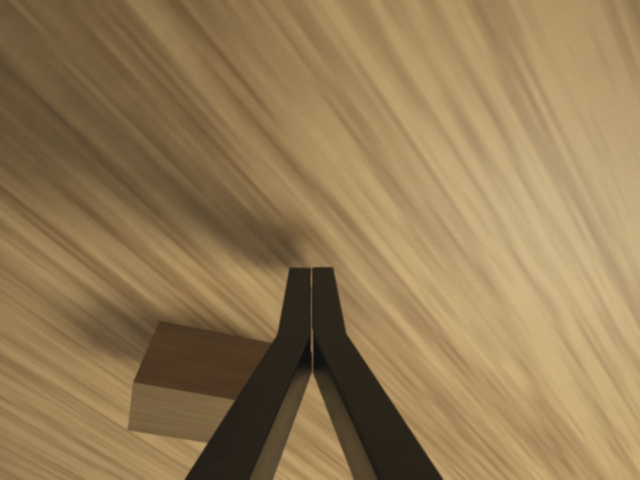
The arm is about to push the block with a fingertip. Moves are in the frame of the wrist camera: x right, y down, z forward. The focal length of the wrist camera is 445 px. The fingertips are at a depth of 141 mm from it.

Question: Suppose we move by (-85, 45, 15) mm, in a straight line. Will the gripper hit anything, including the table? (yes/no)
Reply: yes

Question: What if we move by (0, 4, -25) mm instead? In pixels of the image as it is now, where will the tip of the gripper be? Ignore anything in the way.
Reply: (309, 311)

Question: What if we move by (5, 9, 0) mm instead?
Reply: (327, 314)

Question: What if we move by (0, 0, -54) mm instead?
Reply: (306, 316)

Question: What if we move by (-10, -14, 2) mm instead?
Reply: (280, 244)

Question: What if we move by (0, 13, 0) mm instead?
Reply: (311, 328)
